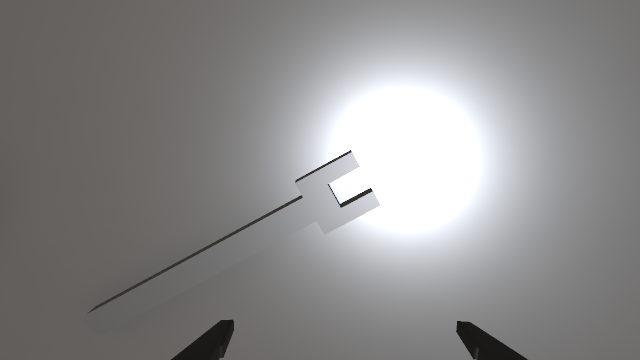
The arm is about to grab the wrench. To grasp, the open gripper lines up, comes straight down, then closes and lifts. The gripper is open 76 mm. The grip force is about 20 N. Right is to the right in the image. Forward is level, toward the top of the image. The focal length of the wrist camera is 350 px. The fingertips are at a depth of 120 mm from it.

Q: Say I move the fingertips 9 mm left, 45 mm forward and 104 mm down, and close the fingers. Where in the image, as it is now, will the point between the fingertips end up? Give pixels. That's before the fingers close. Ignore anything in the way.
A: (319, 156)

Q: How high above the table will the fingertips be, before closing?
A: 5 mm

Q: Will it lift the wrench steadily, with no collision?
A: No.
